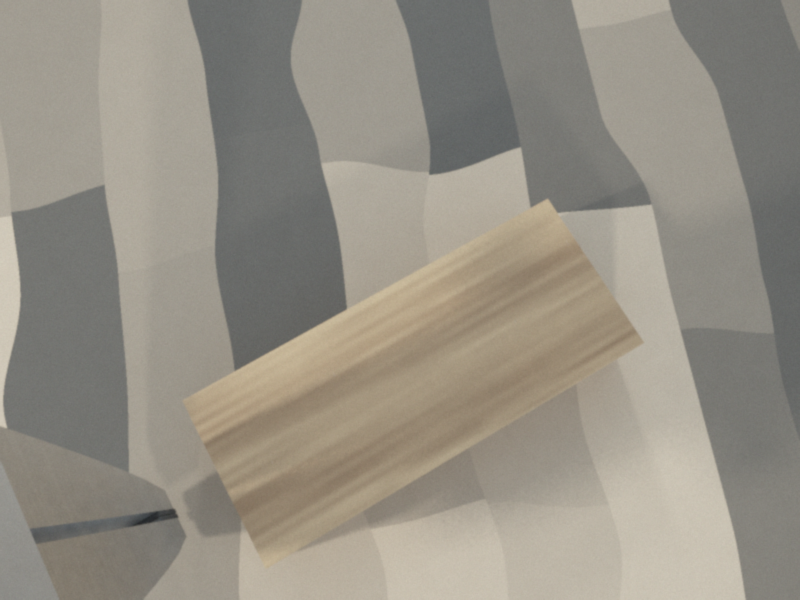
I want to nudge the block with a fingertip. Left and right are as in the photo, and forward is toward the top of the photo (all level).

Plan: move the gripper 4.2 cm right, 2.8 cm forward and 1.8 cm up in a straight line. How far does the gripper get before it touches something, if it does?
About 2.5 cm
